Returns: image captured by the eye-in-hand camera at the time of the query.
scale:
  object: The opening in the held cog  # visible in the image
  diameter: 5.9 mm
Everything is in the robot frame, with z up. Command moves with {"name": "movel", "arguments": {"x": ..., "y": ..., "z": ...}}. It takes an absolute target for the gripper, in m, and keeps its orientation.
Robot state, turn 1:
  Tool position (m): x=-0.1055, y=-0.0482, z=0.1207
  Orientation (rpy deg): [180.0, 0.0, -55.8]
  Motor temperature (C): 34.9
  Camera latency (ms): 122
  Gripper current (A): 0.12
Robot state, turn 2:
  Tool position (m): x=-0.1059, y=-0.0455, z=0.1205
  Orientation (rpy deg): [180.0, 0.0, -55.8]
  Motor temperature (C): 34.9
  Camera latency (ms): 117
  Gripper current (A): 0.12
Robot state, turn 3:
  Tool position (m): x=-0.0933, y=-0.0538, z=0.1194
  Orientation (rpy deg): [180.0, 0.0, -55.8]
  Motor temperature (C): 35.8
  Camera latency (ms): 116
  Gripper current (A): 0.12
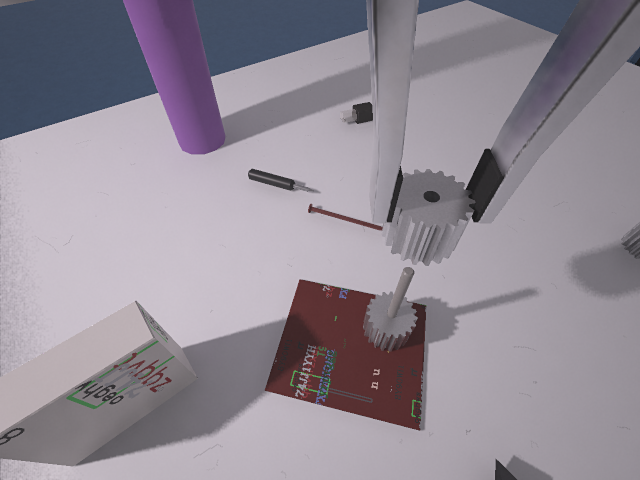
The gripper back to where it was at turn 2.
{"name": "movel", "arguments": {"x": -0.1059, "y": -0.0455, "z": 0.1205}}

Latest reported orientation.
[180.0, 0.0, -55.8]
